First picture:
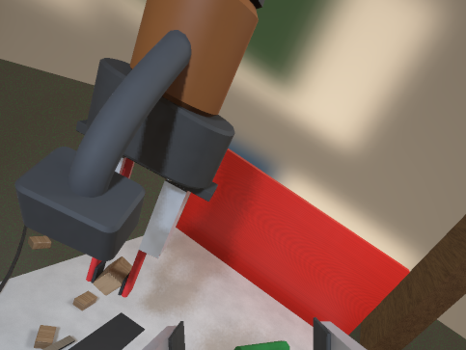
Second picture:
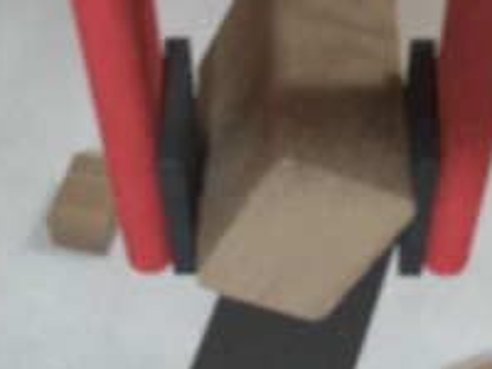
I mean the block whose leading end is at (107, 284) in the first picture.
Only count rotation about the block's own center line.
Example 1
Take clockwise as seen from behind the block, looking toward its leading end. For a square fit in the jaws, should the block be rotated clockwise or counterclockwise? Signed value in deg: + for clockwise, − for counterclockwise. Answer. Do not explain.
28
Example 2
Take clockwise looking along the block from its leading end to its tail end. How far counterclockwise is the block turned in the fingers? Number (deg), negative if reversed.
-28
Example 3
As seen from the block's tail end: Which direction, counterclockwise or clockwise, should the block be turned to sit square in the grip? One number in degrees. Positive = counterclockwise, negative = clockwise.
-28
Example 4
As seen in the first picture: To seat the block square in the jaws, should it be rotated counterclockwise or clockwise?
counterclockwise
